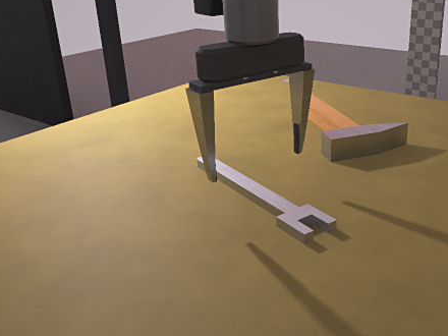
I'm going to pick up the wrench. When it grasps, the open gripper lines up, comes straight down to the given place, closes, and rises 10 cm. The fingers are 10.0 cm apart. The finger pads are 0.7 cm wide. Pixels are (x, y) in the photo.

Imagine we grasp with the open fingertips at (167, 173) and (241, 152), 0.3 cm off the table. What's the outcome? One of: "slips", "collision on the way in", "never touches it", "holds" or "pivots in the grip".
pivots in the grip
